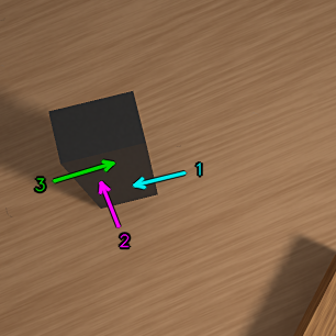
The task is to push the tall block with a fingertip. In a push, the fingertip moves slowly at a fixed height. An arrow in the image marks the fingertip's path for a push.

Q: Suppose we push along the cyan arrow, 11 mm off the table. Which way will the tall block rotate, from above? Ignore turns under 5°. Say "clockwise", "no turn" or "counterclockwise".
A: clockwise
